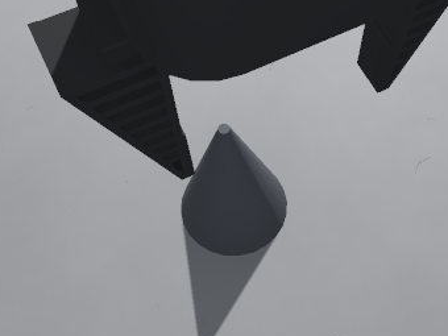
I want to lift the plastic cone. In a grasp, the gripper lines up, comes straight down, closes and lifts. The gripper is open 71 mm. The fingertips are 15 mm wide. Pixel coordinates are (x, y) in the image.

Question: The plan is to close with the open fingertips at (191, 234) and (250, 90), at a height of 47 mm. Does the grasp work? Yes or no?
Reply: Yes
